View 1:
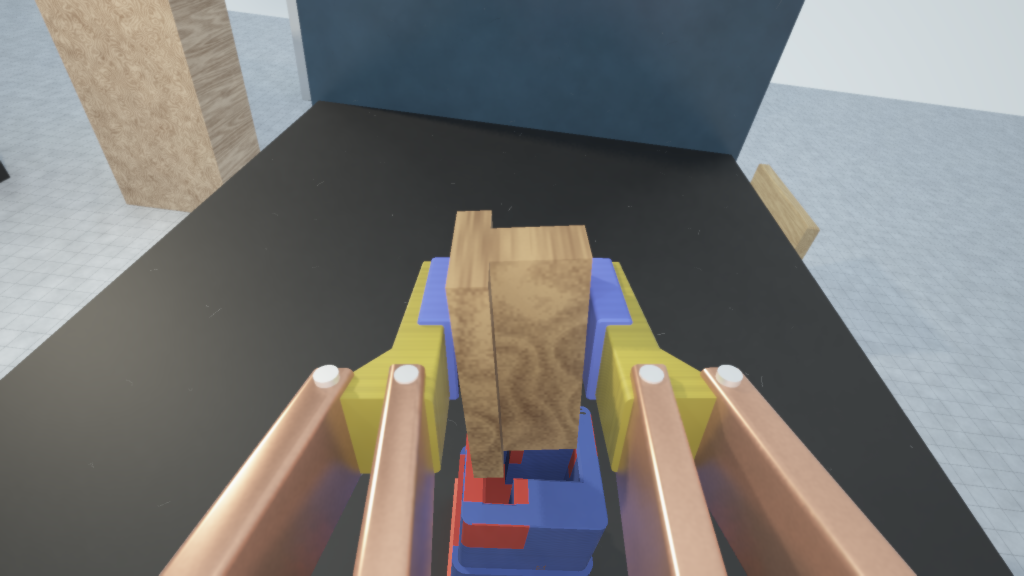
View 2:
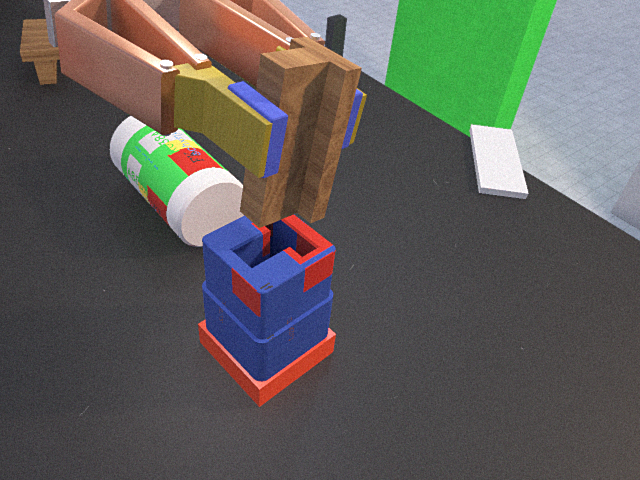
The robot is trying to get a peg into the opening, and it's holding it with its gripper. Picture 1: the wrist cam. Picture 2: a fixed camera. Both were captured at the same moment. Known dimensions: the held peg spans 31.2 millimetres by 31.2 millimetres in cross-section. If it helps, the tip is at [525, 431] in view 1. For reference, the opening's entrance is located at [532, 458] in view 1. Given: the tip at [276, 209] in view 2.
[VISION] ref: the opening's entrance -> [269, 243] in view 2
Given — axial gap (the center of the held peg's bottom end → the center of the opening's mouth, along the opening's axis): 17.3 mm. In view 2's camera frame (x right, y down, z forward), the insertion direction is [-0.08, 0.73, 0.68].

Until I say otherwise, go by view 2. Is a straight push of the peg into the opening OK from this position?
No. Tilt the peg's top 7° left and 4° toward the camera, pivoting on its tip. Move the peg 2.9 mm left and 4.0 mm toward the camera. Then guide it straight in.
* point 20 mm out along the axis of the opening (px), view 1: [541, 423]
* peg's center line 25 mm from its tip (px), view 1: [523, 378]
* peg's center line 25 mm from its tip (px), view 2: [285, 162]
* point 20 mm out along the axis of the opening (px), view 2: [269, 210]
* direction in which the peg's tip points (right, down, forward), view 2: [-0.20, 0.77, 0.61]
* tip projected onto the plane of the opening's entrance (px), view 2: [275, 237]
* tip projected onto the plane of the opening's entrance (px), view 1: [519, 460]
